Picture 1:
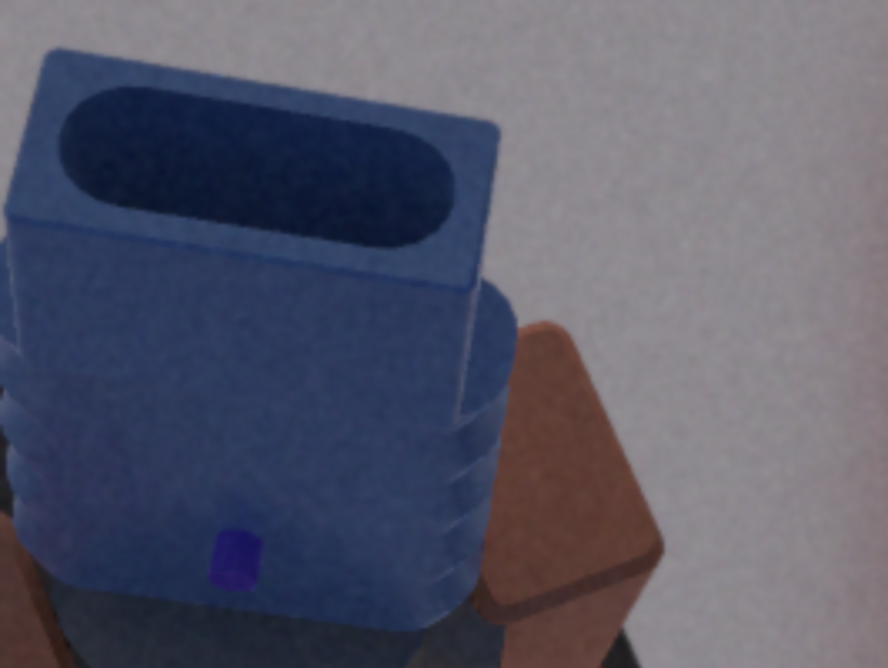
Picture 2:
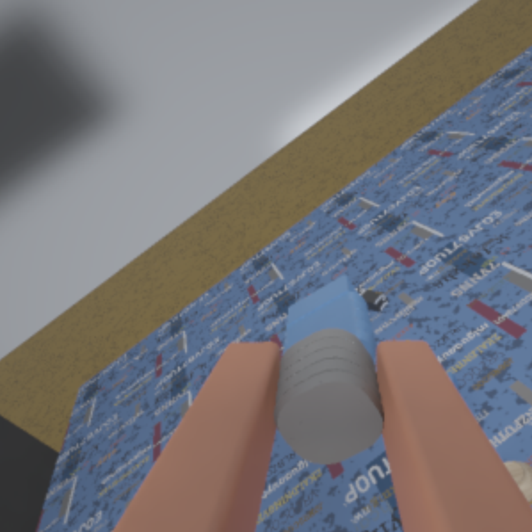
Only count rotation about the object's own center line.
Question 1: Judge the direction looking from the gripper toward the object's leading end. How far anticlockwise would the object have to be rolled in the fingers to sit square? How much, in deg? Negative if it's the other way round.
-31
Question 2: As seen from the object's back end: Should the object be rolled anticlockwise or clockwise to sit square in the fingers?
clockwise
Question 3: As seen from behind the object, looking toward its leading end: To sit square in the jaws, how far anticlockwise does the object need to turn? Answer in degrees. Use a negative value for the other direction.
-31
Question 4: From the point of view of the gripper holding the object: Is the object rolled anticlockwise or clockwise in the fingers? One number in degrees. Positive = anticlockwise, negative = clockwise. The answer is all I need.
31
